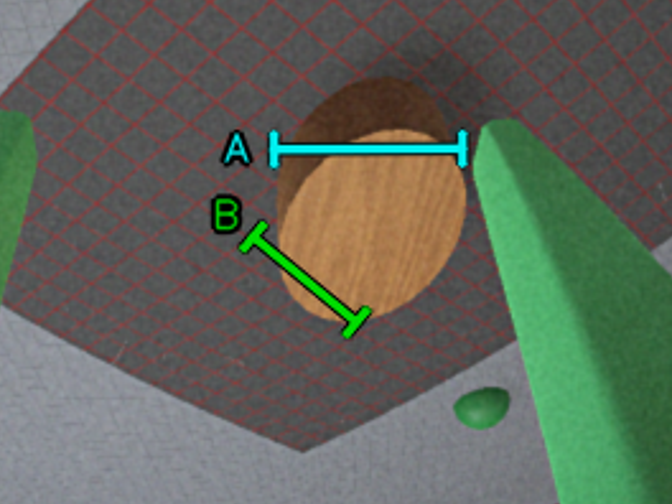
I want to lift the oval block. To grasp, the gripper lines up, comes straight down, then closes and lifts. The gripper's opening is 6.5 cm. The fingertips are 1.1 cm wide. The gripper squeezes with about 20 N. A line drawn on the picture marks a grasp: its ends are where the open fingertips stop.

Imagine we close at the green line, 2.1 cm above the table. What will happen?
It slips out as the fingers close.
